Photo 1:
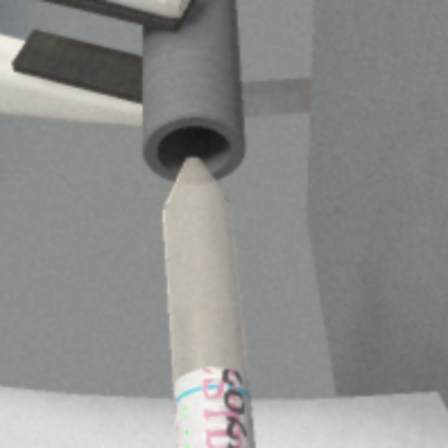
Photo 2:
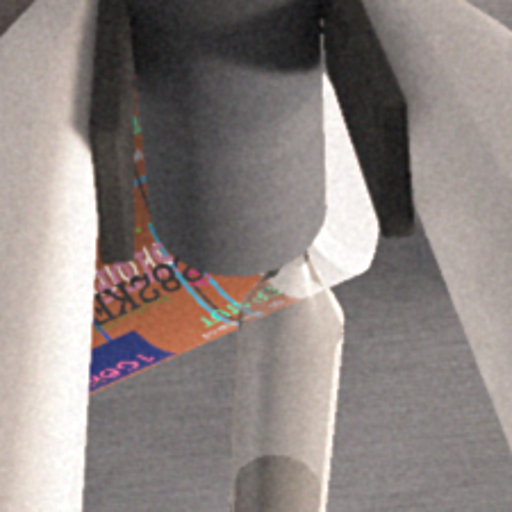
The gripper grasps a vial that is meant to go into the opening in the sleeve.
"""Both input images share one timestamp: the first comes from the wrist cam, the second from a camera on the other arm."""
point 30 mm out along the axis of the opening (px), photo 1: (198, 299)

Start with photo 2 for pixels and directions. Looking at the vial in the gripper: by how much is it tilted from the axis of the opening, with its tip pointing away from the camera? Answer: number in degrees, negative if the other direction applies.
-2

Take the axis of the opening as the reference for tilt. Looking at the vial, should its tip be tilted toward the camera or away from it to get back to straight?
away
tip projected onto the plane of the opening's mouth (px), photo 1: (192, 129)

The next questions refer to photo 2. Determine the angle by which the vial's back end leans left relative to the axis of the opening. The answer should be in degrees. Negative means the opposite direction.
5

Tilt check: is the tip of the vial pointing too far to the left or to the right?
right
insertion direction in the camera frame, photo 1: [-0.04, -0.81, 0.58]
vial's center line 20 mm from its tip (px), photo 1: (202, 268)
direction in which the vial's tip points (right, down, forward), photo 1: [-0.08, -0.85, 0.51]
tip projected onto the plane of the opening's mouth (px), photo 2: (293, 204)
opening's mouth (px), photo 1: (194, 152)
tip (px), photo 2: (295, 255)
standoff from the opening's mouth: 7.0 mm
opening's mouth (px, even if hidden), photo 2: (238, 207)

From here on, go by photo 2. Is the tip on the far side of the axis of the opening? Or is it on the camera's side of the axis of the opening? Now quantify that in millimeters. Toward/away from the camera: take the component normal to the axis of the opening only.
0.2 mm to the far side

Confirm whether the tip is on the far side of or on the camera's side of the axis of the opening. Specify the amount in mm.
0.2 mm to the far side
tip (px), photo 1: (193, 162)
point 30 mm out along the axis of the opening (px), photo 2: (252, 413)
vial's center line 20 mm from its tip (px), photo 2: (286, 385)
